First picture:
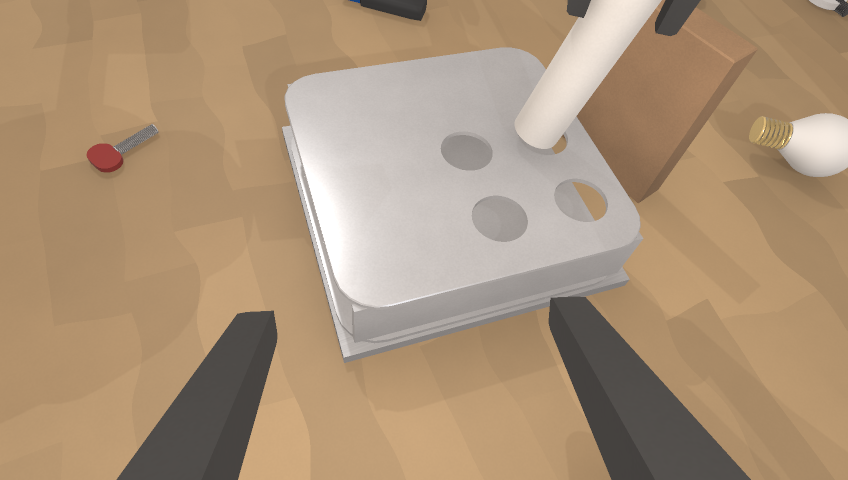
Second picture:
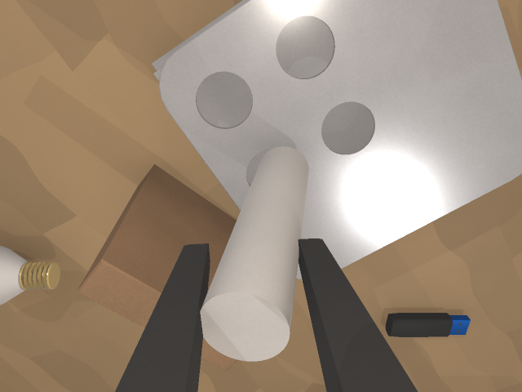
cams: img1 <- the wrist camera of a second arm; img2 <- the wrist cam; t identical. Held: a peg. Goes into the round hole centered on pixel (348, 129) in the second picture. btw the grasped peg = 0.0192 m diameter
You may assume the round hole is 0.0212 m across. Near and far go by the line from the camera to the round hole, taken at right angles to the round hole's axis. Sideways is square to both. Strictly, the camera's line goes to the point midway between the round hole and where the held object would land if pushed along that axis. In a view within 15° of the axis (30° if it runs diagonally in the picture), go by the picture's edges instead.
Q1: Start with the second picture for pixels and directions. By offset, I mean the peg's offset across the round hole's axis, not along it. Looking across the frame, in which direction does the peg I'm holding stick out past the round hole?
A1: To the left.
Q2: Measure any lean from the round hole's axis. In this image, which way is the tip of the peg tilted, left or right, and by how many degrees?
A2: Right, 11 degrees
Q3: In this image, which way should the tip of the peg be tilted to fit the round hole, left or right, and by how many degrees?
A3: Left, 11 degrees
